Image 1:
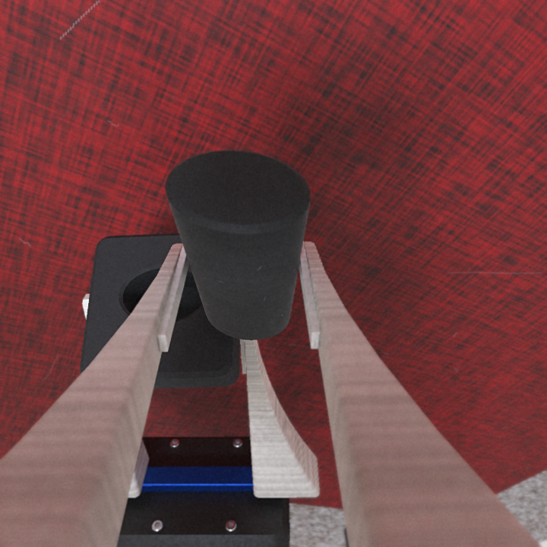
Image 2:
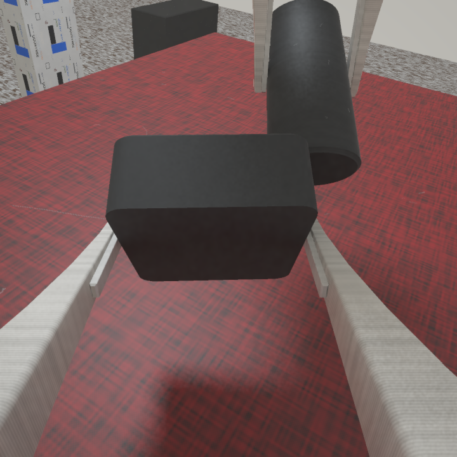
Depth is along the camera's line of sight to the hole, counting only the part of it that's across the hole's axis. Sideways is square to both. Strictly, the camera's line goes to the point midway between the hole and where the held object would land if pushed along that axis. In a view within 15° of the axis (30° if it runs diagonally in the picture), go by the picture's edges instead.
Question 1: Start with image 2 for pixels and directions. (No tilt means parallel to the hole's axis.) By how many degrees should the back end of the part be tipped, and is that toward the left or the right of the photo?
4°, toward the left.
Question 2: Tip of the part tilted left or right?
Left
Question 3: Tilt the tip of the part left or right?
Right
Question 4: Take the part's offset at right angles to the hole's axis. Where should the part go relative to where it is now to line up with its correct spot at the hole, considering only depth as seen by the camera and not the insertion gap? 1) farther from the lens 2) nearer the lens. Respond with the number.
1
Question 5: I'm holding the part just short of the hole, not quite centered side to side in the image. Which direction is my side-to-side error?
Rightward.
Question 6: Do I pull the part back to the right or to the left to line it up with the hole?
left
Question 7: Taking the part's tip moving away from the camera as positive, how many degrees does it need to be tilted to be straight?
3°
